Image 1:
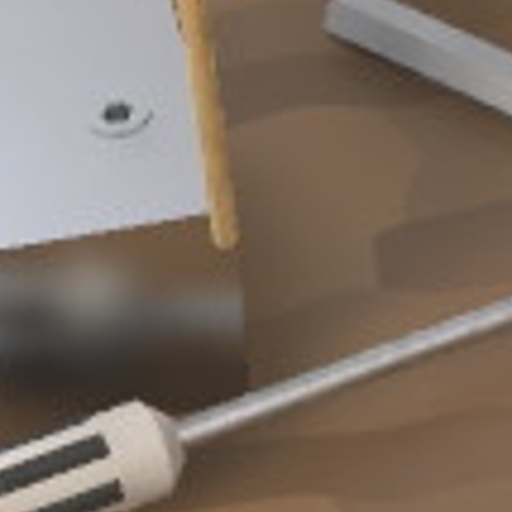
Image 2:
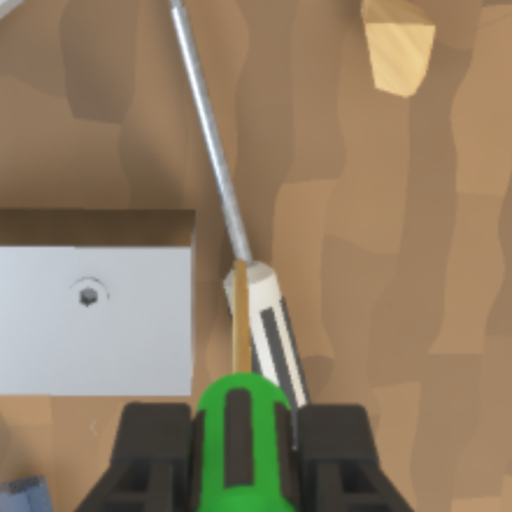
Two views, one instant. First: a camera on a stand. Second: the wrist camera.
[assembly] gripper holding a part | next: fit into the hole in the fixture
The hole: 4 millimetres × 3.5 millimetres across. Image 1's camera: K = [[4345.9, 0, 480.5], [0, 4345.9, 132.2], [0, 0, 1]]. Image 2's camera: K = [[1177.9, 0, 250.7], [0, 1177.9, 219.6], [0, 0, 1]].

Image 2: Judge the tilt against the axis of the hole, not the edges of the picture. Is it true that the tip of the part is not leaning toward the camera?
No
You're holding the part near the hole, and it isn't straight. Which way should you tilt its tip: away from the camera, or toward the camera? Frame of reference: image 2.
away
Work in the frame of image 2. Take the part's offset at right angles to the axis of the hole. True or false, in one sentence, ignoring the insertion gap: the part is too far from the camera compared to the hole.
False, it is not too far from the camera.
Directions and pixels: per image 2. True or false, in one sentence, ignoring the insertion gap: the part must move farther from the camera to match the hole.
True, it must move farther from the camera.
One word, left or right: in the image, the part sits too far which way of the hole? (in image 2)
right
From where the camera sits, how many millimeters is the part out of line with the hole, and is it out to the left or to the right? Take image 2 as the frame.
31 mm, to the right
